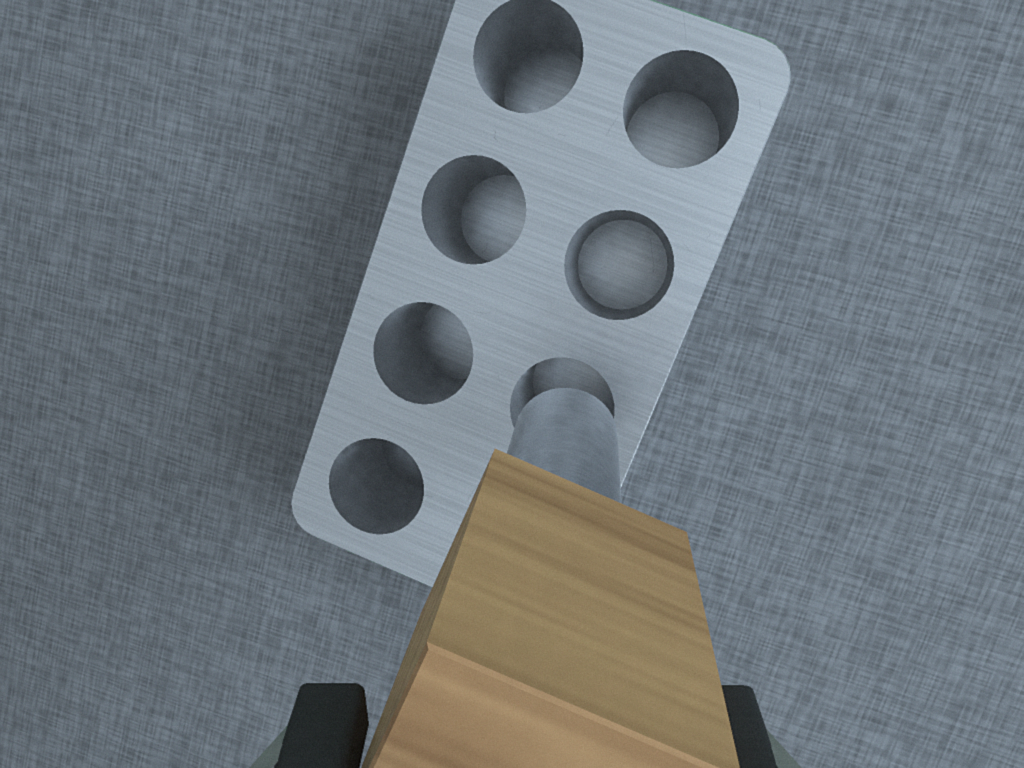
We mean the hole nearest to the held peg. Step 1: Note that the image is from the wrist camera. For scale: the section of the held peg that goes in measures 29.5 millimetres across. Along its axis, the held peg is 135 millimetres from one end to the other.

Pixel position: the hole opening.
(561, 409)
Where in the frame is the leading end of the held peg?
(565, 436)
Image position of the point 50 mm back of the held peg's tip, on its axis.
(556, 516)
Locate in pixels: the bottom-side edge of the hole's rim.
(561, 460)
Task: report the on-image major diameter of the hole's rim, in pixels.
105 px
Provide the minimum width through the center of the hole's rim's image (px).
102 px
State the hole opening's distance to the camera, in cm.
25.8 cm
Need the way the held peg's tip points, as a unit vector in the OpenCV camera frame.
[0.11, -0.29, 0.95]
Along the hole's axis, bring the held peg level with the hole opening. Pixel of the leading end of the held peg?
(575, 413)
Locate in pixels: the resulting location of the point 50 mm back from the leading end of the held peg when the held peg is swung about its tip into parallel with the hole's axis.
(545, 486)
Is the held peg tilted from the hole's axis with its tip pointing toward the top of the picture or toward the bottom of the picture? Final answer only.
up
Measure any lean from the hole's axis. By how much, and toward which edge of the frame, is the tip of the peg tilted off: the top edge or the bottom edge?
8° toward the top edge
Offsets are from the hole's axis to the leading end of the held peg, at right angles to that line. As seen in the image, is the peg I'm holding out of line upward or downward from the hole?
downward
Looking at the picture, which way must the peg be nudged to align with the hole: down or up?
Up
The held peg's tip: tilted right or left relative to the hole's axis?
left
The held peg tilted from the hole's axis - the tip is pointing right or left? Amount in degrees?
left, 3 degrees
